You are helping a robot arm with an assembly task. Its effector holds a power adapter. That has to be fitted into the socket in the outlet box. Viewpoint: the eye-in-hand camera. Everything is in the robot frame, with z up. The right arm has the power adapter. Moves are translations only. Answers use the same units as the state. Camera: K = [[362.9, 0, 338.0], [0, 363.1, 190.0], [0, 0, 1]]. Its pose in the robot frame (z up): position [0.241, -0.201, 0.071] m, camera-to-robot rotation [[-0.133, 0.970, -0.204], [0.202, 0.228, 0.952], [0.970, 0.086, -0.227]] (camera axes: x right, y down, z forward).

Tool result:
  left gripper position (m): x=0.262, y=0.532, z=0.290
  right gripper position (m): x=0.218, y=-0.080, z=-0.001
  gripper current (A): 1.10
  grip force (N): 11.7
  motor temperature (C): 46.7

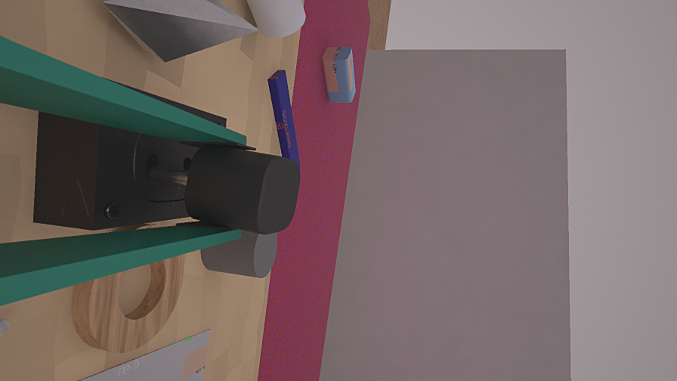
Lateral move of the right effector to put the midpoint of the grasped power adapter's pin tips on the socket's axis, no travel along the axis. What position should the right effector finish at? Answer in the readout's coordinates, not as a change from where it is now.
x=0.214, y=-0.081, z=-0.001
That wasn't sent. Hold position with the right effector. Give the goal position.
x=0.218, y=-0.080, z=-0.001
